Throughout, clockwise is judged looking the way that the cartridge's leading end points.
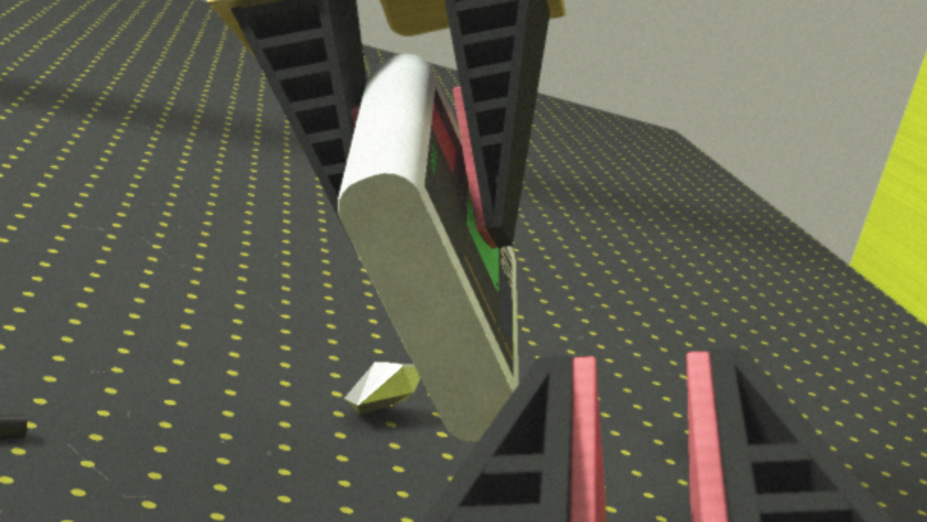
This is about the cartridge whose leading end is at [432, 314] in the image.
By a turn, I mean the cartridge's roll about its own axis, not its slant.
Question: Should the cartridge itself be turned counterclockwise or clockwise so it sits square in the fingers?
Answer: Counterclockwise
